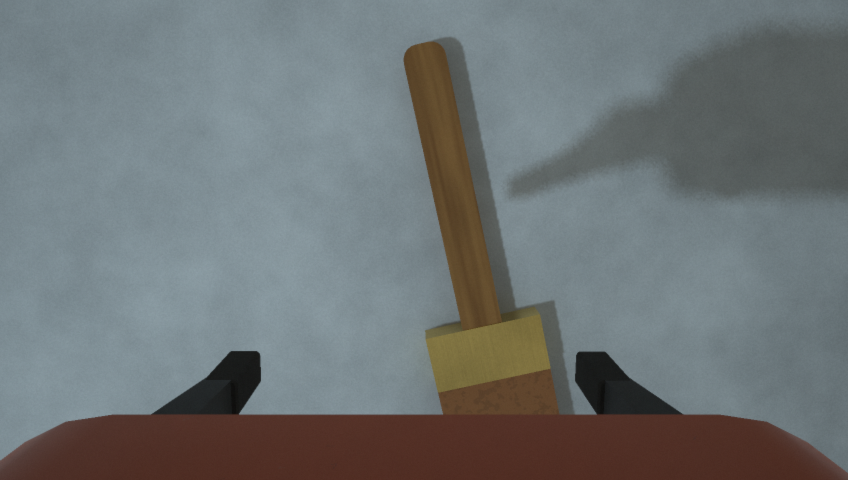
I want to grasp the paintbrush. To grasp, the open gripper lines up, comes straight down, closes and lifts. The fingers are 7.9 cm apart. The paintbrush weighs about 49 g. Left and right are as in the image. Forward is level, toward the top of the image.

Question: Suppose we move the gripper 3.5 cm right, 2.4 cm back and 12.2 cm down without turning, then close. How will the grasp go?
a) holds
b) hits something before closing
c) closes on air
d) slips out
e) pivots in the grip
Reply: a
